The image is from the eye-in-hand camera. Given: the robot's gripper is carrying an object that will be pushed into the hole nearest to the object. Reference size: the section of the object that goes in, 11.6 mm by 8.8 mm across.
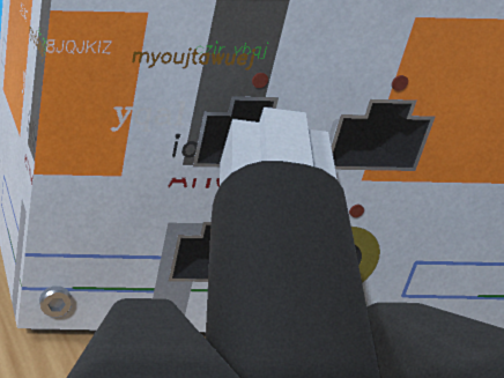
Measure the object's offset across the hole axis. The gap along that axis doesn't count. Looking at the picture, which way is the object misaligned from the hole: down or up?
Up
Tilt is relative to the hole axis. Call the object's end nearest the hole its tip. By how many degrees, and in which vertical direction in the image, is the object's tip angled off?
10° up
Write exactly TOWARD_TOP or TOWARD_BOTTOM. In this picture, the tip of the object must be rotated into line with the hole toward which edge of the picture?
TOWARD_BOTTOM
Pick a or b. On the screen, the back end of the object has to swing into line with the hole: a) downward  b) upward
b
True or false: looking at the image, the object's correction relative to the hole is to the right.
False
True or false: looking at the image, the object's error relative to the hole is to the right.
True
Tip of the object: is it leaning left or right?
Right.
